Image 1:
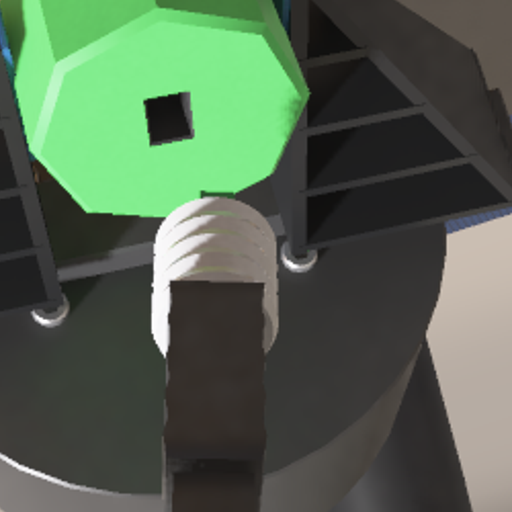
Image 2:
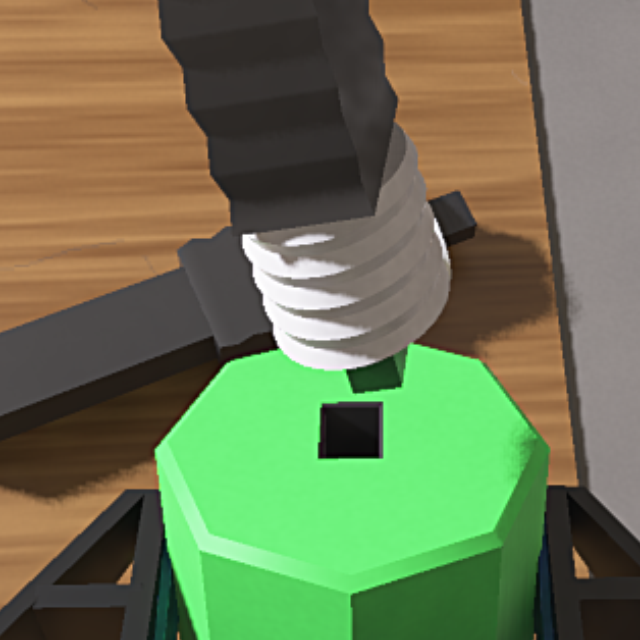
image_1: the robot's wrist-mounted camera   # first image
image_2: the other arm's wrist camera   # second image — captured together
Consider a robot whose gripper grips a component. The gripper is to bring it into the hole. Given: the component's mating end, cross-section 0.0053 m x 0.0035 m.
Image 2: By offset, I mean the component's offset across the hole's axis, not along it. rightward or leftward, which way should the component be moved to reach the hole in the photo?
leftward

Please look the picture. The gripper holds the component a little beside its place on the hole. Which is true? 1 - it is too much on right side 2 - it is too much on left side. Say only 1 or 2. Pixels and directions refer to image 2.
1

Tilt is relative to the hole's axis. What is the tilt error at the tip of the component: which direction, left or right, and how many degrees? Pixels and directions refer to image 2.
Right, 13°

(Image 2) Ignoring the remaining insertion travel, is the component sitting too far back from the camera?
No.

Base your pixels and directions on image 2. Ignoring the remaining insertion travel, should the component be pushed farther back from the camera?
Yes.

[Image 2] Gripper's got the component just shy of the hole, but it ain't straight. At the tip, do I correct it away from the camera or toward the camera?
Away

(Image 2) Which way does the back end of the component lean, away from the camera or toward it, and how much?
Away from the camera, 2 degrees.

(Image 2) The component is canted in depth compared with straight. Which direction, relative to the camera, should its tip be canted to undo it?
Away from the camera

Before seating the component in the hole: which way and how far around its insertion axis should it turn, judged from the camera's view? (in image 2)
counterclockwise 6°

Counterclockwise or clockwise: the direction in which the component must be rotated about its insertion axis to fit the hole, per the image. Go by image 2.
counterclockwise

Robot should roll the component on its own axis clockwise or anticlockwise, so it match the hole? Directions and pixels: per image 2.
anticlockwise
